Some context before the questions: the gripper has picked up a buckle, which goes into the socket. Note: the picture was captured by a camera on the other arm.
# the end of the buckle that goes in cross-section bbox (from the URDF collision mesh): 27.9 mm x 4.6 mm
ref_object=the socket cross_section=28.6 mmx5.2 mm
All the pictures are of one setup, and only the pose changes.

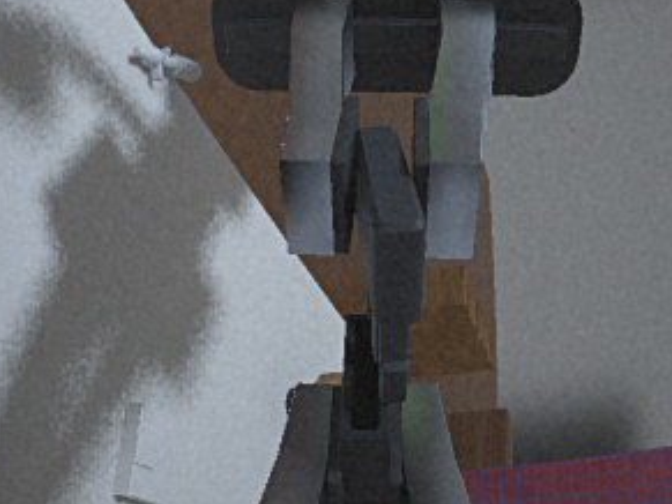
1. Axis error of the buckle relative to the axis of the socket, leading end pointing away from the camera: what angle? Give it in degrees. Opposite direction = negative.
0

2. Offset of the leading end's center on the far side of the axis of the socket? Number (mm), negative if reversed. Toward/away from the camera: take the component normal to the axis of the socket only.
4

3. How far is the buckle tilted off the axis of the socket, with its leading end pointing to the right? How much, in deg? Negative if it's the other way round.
0

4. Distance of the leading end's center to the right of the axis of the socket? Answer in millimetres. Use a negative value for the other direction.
4

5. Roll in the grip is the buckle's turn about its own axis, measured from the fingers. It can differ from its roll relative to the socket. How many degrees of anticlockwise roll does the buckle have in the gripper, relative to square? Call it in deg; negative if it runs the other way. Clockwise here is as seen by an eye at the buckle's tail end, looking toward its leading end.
10
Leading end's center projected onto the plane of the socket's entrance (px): [385, 354]
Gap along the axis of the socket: 0 mm

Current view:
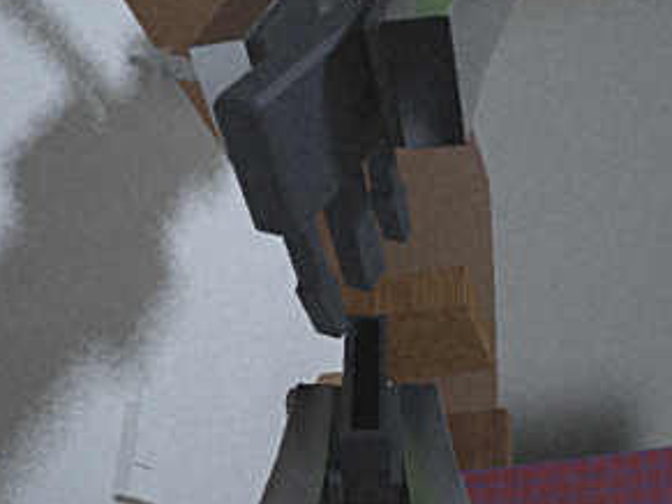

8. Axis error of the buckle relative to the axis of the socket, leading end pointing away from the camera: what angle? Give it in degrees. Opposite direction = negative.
3

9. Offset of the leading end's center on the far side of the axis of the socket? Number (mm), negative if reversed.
-4

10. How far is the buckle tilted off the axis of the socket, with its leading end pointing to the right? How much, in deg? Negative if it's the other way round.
10

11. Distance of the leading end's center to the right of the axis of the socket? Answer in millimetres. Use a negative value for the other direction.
0

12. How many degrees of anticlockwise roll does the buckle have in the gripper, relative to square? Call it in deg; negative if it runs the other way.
-18
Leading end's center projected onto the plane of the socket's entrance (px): [368, 383]
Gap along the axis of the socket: 25 mm

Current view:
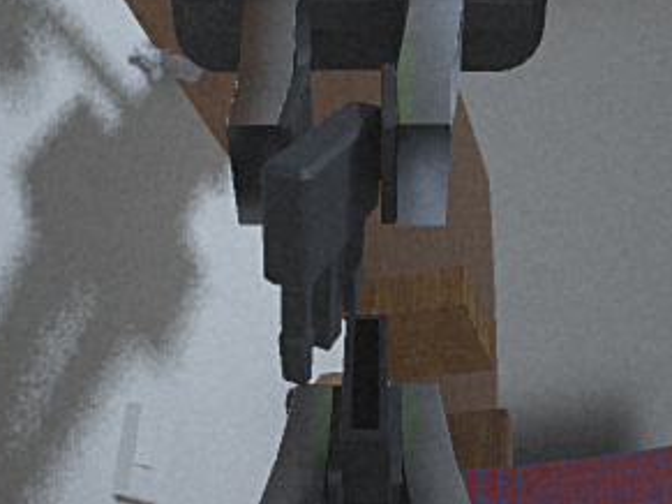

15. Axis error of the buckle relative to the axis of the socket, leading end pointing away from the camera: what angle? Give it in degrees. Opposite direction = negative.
-5

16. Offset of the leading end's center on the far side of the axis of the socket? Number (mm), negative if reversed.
2

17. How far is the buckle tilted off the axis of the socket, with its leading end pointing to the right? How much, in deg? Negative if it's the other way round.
-4

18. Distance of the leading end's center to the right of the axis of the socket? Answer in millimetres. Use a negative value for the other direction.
-7

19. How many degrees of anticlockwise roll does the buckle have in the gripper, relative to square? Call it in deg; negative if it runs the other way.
-20
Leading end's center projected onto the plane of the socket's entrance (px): [325, 365]
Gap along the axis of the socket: 7 mm

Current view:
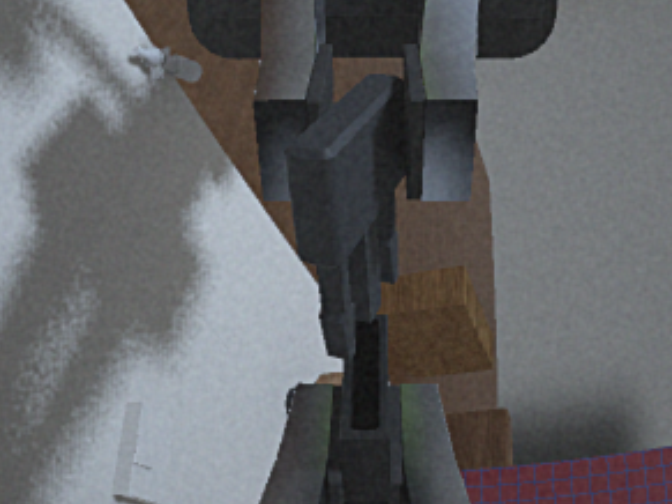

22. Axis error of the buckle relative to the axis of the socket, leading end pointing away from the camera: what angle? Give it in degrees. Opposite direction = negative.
-2

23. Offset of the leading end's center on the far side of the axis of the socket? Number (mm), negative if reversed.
5

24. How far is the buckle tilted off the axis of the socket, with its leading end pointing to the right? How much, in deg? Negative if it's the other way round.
2

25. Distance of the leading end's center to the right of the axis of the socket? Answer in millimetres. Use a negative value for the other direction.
0

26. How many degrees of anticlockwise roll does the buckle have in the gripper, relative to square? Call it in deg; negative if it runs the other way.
-21
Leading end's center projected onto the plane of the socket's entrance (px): [365, 349]
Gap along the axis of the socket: 10 mm

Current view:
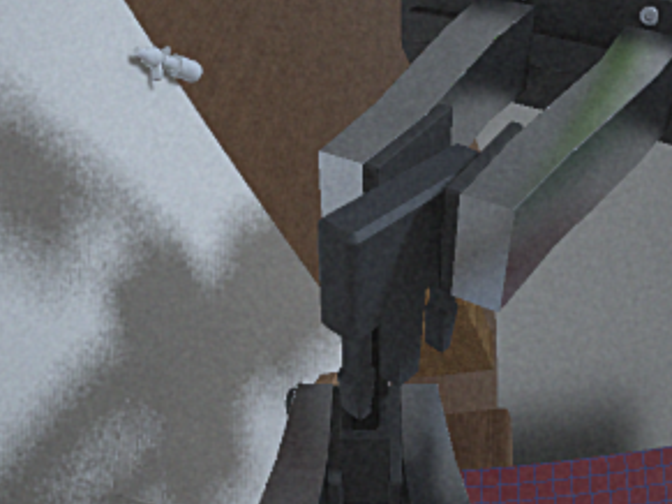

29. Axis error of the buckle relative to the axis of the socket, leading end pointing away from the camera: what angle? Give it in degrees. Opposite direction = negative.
0

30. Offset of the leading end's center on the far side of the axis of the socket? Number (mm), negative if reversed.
-3

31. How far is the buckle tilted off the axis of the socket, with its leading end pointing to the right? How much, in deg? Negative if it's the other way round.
-1

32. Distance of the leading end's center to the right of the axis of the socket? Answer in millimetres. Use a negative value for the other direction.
6

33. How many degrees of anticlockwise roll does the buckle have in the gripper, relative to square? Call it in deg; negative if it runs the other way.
-12
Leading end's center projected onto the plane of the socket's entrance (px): [398, 383]
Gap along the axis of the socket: 2 mm
